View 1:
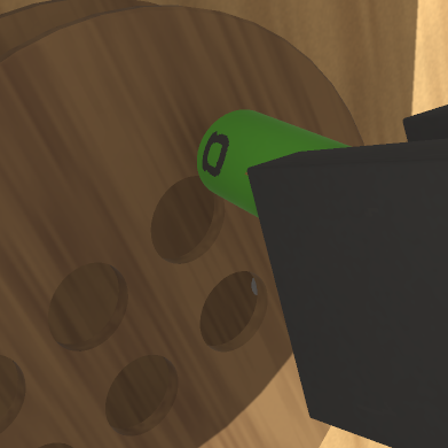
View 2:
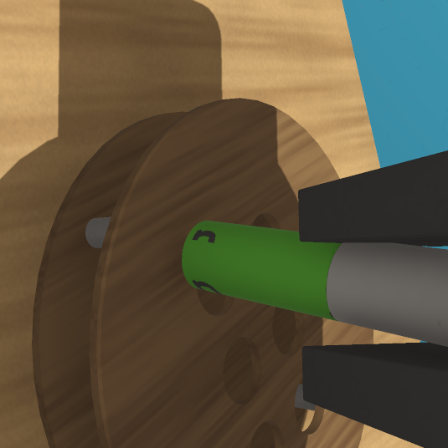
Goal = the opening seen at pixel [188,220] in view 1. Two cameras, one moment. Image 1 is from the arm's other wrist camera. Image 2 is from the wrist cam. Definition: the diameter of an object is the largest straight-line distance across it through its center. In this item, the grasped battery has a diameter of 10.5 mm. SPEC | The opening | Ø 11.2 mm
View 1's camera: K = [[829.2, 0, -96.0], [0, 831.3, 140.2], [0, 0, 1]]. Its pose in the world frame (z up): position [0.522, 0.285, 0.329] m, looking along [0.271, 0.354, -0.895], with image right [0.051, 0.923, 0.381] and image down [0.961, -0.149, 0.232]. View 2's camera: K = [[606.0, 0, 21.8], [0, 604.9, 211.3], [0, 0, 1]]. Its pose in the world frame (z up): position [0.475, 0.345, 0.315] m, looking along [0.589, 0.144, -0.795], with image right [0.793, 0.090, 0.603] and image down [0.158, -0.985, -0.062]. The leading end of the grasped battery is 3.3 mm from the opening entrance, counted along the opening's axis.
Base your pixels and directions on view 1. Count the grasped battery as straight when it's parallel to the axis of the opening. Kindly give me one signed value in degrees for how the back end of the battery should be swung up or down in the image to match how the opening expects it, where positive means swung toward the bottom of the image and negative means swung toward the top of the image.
-5°

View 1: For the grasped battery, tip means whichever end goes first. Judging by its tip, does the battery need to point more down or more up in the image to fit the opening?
down

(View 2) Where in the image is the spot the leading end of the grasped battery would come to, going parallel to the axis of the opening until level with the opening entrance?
(184, 254)

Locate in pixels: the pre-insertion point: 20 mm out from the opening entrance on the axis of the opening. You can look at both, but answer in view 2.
(342, 286)

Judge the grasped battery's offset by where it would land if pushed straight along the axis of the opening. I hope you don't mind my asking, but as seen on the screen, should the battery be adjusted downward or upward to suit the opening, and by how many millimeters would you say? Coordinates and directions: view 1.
Downward, 9 mm

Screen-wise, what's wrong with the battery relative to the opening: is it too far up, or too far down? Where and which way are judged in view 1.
It's too far up on the screen.

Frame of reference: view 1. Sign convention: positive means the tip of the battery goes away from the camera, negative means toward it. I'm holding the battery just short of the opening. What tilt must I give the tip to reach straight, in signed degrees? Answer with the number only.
-7

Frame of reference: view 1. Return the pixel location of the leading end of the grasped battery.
(235, 152)

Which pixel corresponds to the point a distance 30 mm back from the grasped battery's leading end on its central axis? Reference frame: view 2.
(423, 293)

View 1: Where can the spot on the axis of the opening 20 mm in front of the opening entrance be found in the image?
(326, 284)

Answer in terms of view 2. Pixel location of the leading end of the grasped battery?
(202, 254)

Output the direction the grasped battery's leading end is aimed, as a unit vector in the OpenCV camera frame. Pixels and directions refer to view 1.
[-0.24, -0.27, 0.93]

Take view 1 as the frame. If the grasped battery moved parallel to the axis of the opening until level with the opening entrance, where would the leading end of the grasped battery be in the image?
(215, 145)

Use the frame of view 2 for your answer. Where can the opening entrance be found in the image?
(217, 281)
